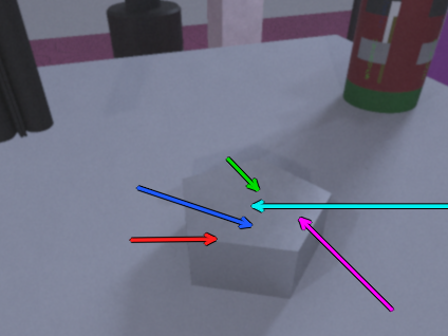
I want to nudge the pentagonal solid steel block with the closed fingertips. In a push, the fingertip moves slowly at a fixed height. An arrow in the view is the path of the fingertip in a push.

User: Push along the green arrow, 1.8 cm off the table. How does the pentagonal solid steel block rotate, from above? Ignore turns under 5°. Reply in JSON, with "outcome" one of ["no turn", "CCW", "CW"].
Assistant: {"outcome": "CW"}
